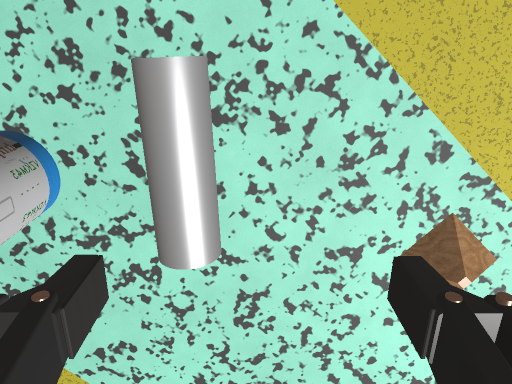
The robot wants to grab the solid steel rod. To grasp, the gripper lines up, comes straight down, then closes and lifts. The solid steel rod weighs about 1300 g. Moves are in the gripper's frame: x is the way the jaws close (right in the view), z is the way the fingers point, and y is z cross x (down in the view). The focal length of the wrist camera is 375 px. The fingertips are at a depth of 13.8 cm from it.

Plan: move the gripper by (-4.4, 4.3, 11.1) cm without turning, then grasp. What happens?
It swings in the fingers, since they grip too far from its center of mass.
